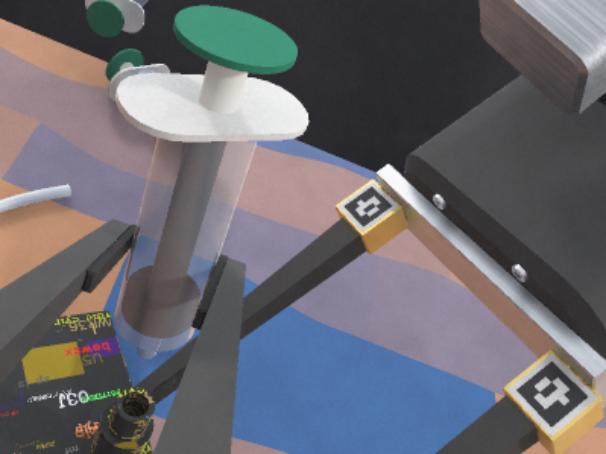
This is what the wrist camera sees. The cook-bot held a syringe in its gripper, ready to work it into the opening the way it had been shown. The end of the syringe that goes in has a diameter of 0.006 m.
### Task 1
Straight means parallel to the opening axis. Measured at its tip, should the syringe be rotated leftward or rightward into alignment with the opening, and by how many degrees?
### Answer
Leftward, 4°

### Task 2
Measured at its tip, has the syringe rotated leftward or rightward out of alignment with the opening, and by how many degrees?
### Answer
Rightward, 4°

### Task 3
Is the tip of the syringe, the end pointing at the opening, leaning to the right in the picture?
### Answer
Yes

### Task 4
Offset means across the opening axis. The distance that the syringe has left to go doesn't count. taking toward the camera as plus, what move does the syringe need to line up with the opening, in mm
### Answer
-3 mm

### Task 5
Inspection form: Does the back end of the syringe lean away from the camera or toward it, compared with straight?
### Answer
The back end leans 3° away from the camera.

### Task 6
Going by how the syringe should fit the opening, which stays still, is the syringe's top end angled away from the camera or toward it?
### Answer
The top end is angled 3 degrees away from the camera.

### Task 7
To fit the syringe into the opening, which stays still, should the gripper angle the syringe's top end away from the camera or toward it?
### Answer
Angle the top end 3 degrees toward the camera.

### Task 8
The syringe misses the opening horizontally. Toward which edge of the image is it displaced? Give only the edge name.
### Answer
left

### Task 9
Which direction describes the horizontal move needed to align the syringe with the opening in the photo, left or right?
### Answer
Right
